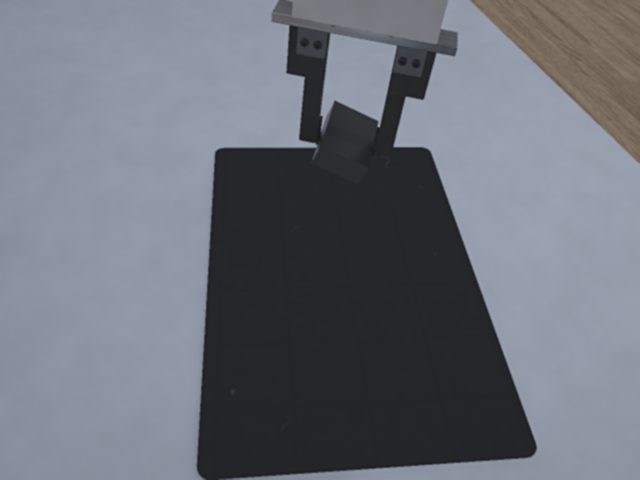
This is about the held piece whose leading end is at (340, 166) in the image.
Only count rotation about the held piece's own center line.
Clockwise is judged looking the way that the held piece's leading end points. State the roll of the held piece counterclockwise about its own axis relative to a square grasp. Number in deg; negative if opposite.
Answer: 17
